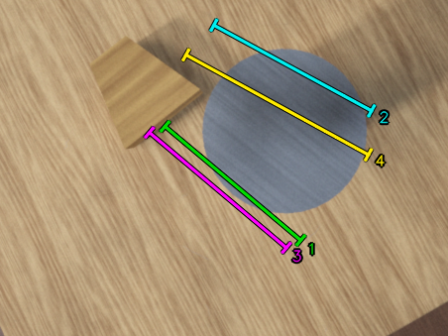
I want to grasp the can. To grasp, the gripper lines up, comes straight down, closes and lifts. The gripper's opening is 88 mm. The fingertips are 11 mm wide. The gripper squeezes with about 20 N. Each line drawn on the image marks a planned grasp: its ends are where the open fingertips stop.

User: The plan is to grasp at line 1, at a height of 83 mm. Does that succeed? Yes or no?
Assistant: No
